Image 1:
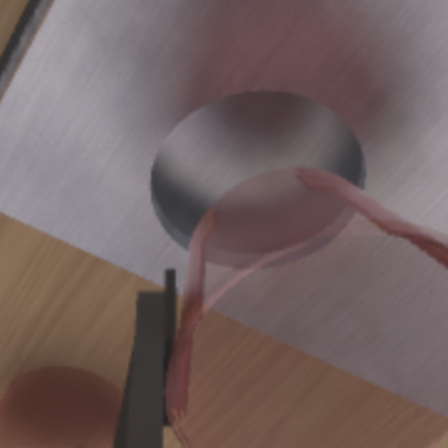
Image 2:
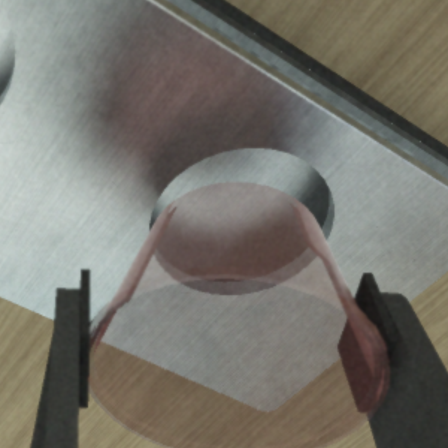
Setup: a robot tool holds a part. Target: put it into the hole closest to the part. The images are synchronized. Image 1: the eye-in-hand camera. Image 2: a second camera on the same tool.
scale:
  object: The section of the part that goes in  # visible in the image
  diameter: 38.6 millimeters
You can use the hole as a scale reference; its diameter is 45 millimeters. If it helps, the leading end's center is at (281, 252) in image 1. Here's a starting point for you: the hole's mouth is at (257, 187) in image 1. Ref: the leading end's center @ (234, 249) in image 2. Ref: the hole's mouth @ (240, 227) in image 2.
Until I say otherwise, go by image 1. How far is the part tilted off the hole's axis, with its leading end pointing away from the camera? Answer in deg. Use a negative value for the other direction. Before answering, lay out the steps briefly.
Leading end at (281, 252)
30 mm back along its center line: (325, 348)
If it were straight, that would be at (297, 360)
The difference has a component of 6.9 px toward the camera
At about 3.93 px/mm, that's 6.9 / 3.93 = 1.8 mm
Its tail end leans asin(1.8 / 30) = 3° that way, so its leading end points away from the camera
Answer: 3
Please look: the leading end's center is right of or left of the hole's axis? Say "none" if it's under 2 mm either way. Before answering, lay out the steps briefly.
Leading end at (281, 252), hole at (257, 187)
Gap along the axis ≈ 15.0 mm
Pushed straight in, it lands at (275, 208)
Its miss has a component of 15.8 px right
Scale that way ≈ 4.78 px/mm
Offset = 15.8 / 4.78 = 3.3 mm
Answer: right
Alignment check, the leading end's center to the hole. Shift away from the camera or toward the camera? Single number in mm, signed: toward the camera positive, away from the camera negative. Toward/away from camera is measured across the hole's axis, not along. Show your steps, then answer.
Image 1: leading end at (281, 252), hole at (257, 187)
Image 2: leading end at (234, 249), hole at (240, 227)
Let g be the gap along the axis, d the offset away from image 1's camera, and s the offset to the right in image 1
s ≈ 3.3 mm
In image 1 it looks 13.5 mm out along the axis: 0.58 g + 0.81 d - 0.01 s = 13.5
In image 2 it looks 4.4 mm out along the axis: 0.63 g - 0.77 d - 0.11 s = 4.4
Solving: g = 14.9 mm, d = 6.0 mm
Answer: 6.0
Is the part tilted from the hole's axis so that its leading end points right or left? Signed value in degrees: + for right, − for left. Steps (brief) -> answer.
Leading end at (281, 252)
30 mm back along its center line: (325, 348)
If it were straight, that would be at (297, 360)
The difference has a component of 29.3 px right
At about 5.79 px/mm, that's 29.3 / 5.79 = 5.1 mm
Its tail end leans asin(5.1 / 30) = 10° that way, so its leading end points left
Answer: -10
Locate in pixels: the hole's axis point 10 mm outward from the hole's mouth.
(260, 216)
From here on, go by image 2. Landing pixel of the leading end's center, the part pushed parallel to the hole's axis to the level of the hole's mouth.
(225, 210)
